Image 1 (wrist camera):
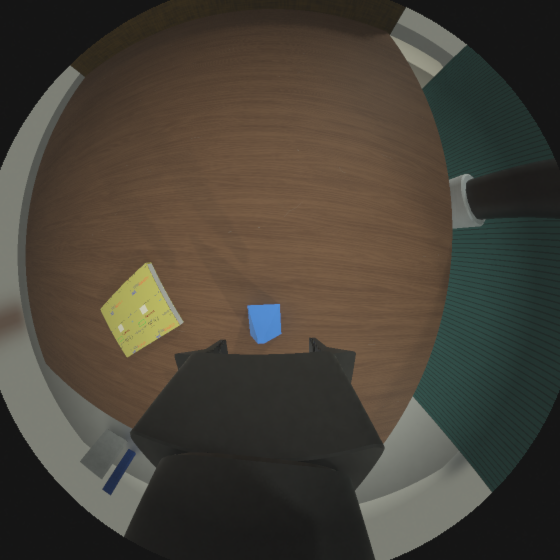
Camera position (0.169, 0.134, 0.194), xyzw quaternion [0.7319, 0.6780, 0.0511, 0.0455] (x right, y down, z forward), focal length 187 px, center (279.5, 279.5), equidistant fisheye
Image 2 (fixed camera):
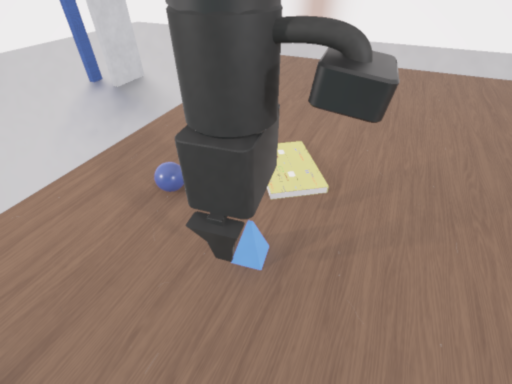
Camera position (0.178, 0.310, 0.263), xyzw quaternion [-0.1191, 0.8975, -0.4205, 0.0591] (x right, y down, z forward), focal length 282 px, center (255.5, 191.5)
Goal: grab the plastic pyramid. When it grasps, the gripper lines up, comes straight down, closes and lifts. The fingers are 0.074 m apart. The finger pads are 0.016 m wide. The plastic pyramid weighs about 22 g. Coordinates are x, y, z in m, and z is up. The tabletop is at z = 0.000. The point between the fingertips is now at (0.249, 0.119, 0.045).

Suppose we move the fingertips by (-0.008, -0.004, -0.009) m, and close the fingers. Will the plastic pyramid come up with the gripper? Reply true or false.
true

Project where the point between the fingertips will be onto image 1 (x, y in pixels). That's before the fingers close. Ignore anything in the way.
(263, 335)

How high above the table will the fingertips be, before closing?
0.035 m
